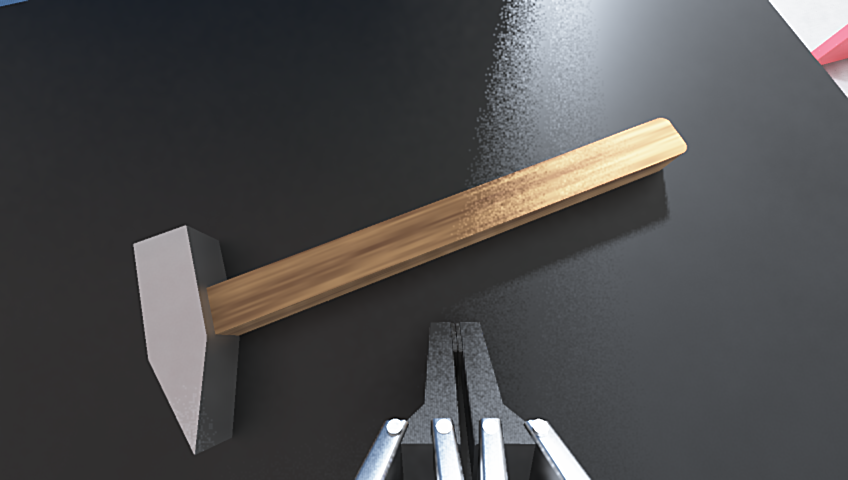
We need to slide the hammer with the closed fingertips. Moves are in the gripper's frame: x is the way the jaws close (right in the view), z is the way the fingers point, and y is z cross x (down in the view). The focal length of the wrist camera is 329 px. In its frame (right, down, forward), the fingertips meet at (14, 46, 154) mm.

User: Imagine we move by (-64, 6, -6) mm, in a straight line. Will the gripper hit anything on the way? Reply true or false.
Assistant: false

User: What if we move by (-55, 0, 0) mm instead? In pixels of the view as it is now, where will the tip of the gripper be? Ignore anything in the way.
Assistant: (338, 339)
